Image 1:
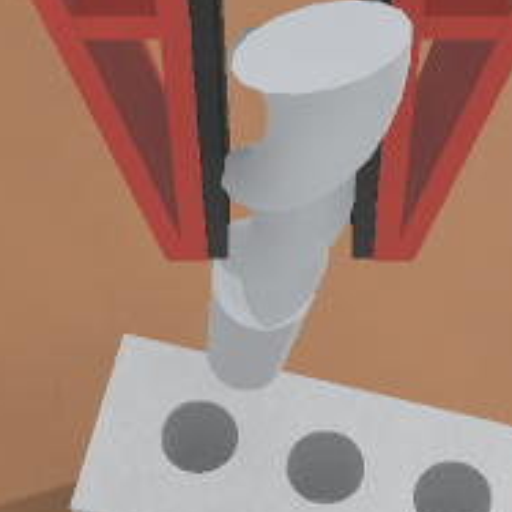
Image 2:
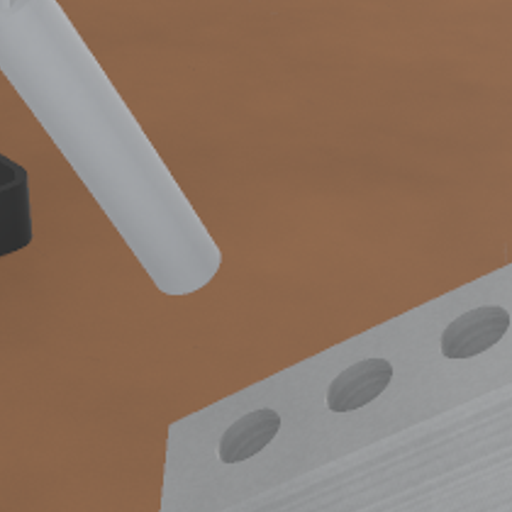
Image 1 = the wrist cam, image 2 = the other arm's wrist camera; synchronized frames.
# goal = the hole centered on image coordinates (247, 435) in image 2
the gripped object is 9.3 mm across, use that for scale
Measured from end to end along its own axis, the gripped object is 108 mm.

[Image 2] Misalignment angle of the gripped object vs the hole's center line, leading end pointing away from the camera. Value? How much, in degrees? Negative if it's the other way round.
+17.7
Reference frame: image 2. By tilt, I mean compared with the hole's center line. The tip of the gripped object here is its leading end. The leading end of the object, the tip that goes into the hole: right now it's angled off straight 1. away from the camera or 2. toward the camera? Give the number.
1
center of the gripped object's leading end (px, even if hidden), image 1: (246, 352)
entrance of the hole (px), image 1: (199, 436)
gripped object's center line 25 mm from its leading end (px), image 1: (254, 318)
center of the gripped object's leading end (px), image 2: (190, 271)
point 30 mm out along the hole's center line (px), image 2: (126, 275)
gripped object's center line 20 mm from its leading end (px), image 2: (120, 167)
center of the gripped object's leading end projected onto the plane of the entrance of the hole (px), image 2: (288, 407)
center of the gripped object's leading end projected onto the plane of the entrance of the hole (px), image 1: (251, 433)
